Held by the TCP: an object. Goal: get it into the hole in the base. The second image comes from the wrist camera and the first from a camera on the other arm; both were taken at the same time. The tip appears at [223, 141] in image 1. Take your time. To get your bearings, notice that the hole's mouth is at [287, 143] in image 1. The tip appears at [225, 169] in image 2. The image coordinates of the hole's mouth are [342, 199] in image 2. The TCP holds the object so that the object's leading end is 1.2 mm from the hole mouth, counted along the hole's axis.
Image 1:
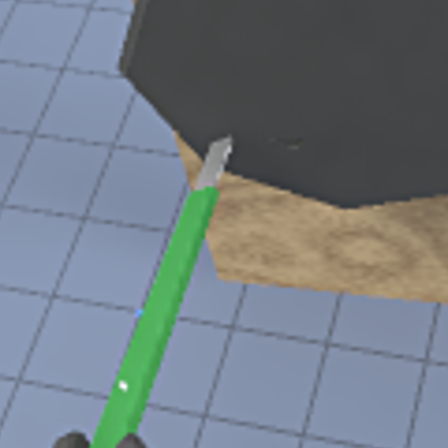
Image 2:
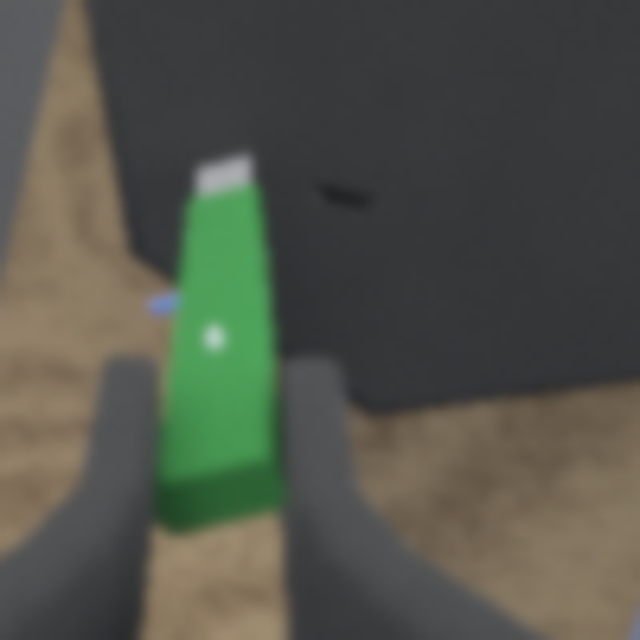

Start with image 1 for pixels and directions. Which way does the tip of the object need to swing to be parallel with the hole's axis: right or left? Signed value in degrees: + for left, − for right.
4

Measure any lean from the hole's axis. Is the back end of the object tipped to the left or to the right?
left

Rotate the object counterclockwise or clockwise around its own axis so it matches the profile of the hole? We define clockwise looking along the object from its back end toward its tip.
Clockwise

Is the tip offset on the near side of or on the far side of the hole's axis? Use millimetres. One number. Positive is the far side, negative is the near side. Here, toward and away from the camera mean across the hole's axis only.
2

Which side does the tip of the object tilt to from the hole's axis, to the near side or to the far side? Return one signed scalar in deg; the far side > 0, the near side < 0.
6

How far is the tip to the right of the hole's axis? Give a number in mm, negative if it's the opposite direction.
-10

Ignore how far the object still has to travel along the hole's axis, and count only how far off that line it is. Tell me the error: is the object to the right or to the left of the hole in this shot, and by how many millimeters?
To the left, 10 millimeters
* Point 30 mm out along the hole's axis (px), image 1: [249, 304]
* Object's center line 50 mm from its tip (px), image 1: [128, 400]
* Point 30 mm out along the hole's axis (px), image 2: [366, 361]
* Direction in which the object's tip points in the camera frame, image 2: [0.00, -0.20, 0.98]
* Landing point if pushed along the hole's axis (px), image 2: [226, 164]
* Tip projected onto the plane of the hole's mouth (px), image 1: [225, 135]

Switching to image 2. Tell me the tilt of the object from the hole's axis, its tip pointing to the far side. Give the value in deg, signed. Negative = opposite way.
8

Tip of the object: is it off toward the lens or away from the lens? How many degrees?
Away from the lens, 8°
